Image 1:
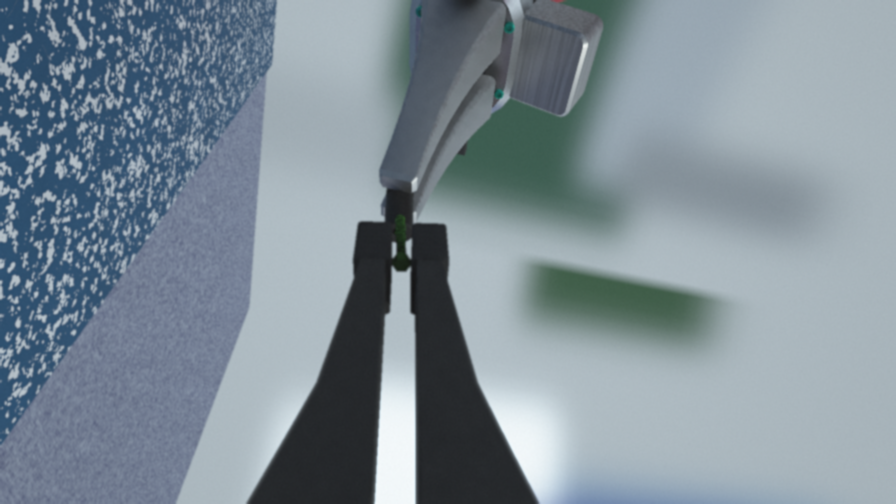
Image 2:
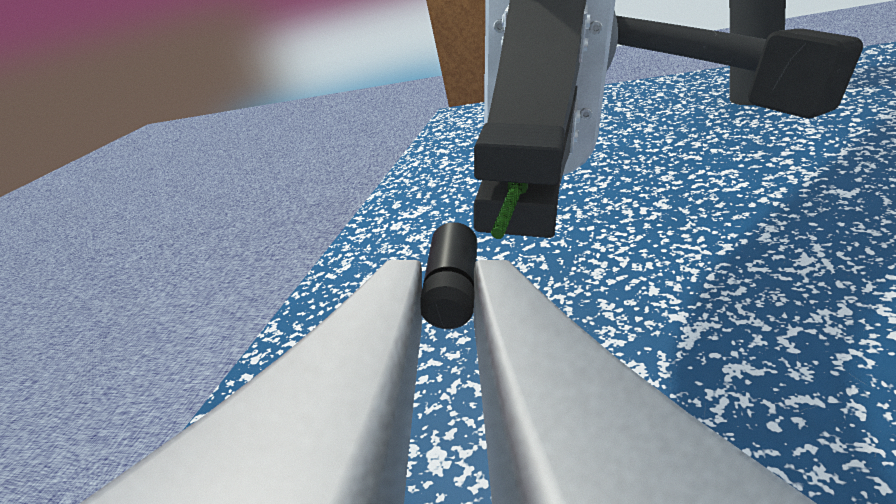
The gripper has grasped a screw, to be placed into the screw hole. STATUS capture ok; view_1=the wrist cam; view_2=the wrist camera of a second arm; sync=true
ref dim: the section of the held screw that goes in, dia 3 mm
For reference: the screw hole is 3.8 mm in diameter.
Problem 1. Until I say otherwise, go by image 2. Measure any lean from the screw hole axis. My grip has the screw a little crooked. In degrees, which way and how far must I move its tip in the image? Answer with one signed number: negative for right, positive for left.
-12°
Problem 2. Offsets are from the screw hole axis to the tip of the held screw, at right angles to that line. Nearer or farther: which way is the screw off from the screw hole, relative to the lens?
Nearer
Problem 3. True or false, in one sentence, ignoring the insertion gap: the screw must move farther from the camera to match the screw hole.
True, it must move farther from the camera.
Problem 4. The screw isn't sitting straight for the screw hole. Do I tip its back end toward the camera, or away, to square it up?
Away
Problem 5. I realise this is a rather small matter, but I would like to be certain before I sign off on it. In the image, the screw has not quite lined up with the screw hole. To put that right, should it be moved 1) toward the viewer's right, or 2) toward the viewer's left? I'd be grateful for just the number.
2
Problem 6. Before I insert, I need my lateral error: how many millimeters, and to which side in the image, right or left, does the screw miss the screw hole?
9.0 mm, right
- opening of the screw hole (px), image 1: [398, 233]
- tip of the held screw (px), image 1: [400, 218]
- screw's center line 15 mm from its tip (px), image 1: [400, 244]
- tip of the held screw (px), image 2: [497, 233]
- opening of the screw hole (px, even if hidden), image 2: [454, 241]
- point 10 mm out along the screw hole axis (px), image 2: [457, 218]
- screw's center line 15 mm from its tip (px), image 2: [510, 201]
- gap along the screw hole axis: 2.8 mm
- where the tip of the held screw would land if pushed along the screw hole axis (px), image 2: [497, 240]
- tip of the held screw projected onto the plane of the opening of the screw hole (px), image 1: [400, 212]
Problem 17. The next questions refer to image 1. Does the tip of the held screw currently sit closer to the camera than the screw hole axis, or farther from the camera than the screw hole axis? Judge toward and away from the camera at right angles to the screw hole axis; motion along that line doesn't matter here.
closer
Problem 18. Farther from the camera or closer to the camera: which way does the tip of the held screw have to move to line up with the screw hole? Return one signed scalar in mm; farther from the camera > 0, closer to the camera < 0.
9.1
